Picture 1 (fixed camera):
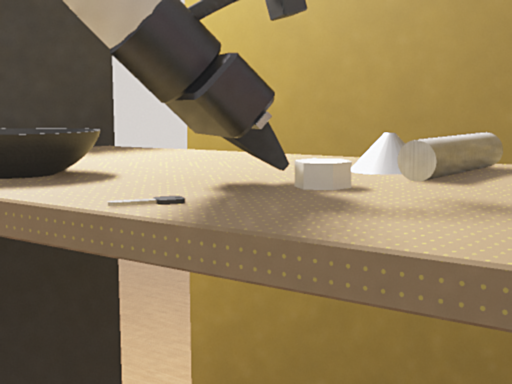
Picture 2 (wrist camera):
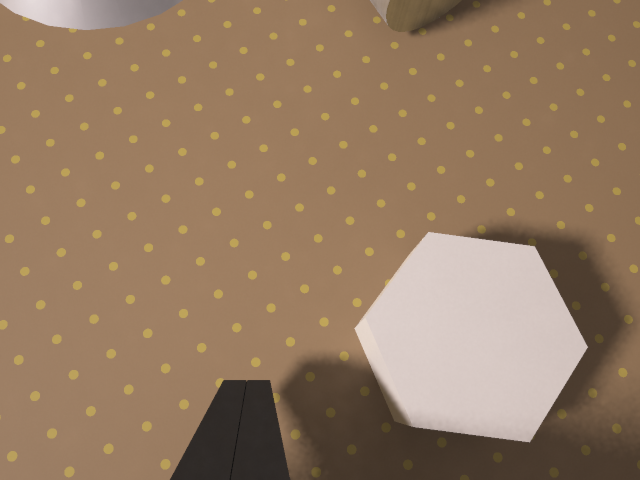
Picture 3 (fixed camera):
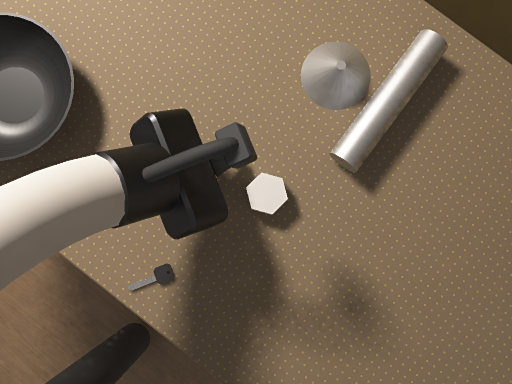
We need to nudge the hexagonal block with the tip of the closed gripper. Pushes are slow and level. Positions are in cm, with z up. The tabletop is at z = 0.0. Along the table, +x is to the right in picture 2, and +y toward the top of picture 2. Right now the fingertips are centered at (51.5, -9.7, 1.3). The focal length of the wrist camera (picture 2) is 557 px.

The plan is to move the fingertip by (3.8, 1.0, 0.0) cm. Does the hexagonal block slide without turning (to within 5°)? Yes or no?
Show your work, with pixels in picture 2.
The push goes from (247, 391) to (415, 345).
In picture 2, it goes mostly right.
The center of mass is at (461, 337).
The push's line passes through the center of mass.
Pushing right, through the center of mass, slides it with almost no turn.
Answer: Yes

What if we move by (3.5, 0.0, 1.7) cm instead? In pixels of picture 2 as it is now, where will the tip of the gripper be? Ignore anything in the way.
(424, 391)

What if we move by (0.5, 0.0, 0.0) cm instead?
(272, 391)

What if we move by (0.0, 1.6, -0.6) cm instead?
(251, 321)

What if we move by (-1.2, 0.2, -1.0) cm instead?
(199, 381)
